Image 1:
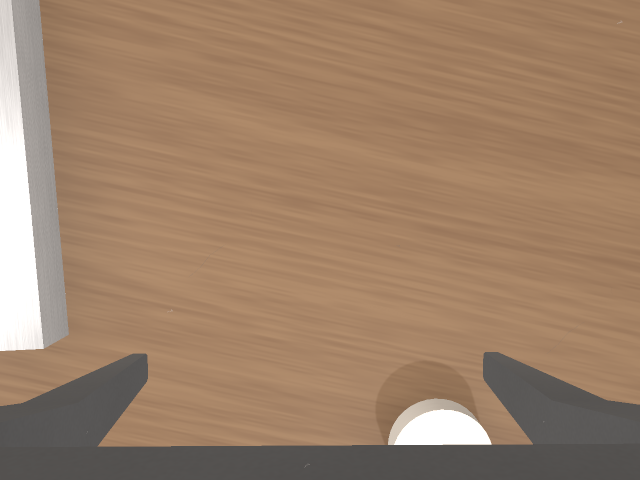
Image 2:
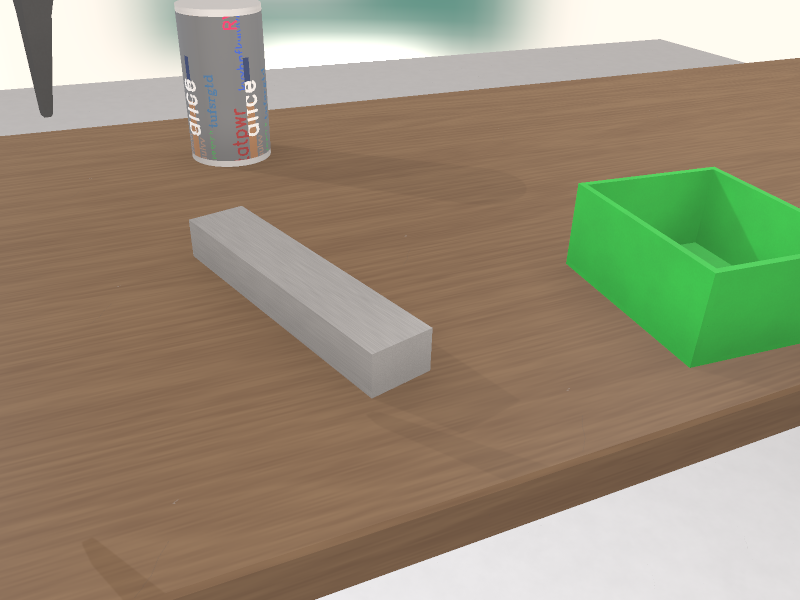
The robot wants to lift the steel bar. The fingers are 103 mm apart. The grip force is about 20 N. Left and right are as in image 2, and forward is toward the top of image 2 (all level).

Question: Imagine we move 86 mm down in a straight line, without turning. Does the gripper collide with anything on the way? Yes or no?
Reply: No
